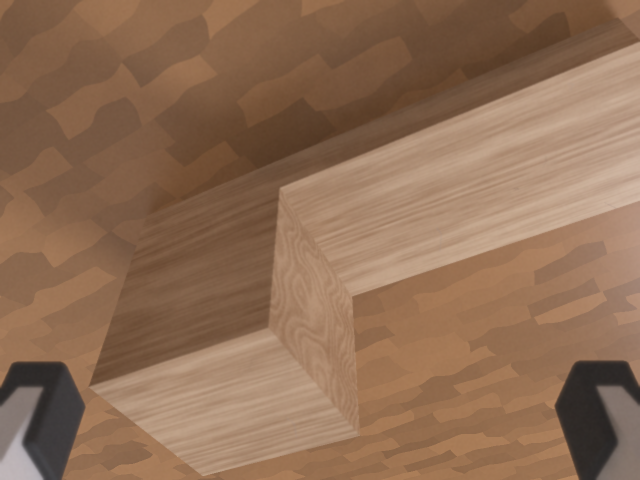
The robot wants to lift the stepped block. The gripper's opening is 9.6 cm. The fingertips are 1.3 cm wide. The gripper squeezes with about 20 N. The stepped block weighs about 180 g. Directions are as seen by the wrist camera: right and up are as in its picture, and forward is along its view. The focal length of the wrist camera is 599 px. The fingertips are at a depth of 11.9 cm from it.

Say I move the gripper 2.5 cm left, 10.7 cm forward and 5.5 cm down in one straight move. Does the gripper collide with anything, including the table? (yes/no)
no

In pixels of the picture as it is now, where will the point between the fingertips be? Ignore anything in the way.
(253, 463)

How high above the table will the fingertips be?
5.1 cm
